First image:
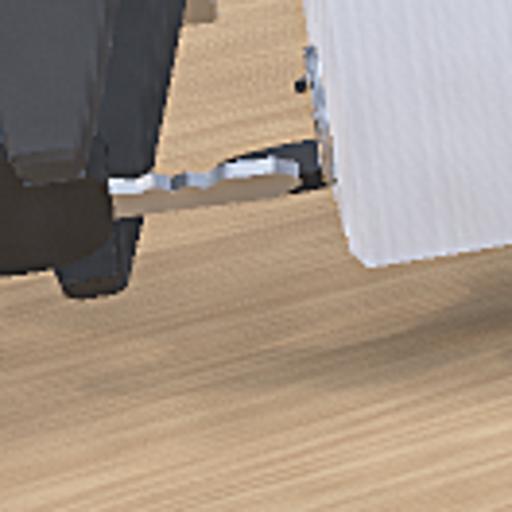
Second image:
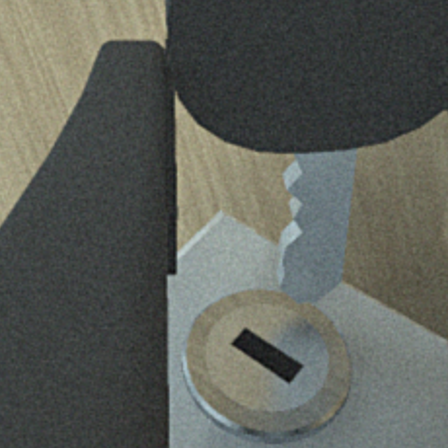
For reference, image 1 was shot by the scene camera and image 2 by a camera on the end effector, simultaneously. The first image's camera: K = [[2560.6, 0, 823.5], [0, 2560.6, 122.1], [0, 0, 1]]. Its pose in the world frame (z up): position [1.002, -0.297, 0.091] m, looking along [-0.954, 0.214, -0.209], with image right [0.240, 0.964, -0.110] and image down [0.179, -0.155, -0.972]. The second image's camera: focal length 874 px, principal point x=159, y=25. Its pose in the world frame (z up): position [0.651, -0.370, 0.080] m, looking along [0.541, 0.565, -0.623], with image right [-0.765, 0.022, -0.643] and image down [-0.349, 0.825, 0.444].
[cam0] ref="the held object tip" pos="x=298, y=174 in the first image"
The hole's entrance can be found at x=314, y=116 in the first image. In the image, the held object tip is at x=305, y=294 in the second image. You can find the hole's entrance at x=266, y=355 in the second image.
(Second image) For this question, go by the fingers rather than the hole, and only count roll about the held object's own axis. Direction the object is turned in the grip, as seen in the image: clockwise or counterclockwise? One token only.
counterclockwise
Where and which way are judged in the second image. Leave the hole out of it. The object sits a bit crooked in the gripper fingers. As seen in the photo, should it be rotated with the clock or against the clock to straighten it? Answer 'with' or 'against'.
with
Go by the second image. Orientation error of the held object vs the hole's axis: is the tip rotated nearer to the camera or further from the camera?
Further
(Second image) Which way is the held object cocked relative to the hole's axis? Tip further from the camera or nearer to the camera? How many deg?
1.9 degrees further
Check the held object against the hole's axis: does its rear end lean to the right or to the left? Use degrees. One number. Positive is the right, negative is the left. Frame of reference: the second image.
-1.0
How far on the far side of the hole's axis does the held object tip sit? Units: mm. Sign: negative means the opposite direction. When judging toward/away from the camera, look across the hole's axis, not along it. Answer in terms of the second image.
6
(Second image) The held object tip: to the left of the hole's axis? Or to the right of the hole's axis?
Right
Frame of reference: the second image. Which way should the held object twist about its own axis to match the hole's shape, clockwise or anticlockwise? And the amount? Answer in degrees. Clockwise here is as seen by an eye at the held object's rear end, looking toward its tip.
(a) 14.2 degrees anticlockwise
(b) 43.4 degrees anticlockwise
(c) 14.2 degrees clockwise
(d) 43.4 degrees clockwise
d
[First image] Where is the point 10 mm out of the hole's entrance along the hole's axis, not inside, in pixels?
x=233, y=128
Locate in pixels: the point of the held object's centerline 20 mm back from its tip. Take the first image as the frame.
x=135, y=194
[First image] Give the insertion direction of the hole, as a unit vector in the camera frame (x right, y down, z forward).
[0.96, -0.15, 0.21]
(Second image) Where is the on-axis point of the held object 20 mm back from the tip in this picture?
x=316, y=161
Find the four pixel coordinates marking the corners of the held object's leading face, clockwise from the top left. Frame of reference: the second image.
x=294, y=287, x=312, y=285, x=316, y=302, x=297, y=303
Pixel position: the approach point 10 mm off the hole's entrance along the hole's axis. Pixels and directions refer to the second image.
x=271, y=292
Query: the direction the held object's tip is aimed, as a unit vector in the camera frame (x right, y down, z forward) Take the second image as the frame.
[0.05, 0.81, 0.59]
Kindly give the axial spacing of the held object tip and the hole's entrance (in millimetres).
3
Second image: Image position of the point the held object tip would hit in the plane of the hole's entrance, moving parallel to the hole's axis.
x=303, y=311
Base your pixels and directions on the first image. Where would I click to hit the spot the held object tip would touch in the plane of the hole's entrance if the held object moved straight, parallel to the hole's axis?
x=322, y=170
